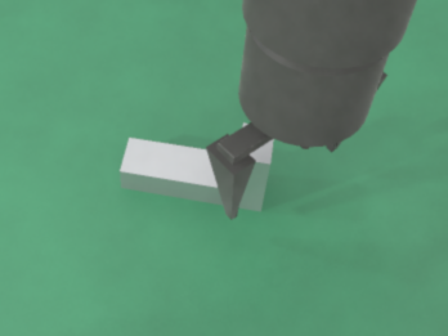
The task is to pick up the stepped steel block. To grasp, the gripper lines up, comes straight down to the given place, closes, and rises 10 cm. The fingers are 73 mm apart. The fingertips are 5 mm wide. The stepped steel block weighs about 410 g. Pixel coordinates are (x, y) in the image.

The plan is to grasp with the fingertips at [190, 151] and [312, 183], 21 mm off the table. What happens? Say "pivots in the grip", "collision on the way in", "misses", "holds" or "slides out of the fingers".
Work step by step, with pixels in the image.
Way in: clear.
The fingers overlap it by 28 mm from their tips.
Width at the pads: 17 mm
Once gripped, the pads press on it about 5° from head-on.
Weight: about 410 g
Center of mass: [208, 170], 25 mm horizontally from the middle of where it's gripped
The pads can hold that.
Answer: holds
